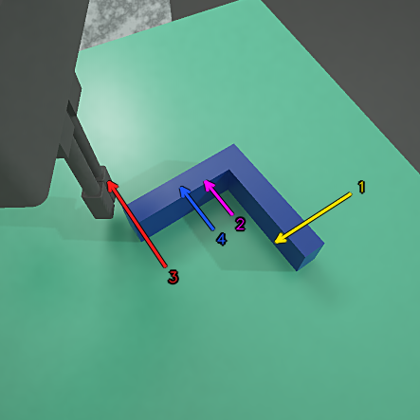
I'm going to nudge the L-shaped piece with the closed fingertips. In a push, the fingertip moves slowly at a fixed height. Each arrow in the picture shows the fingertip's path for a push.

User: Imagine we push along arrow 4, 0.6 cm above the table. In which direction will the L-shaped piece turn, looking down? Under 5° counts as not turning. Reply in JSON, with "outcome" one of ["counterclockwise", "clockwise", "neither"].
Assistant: {"outcome": "clockwise"}
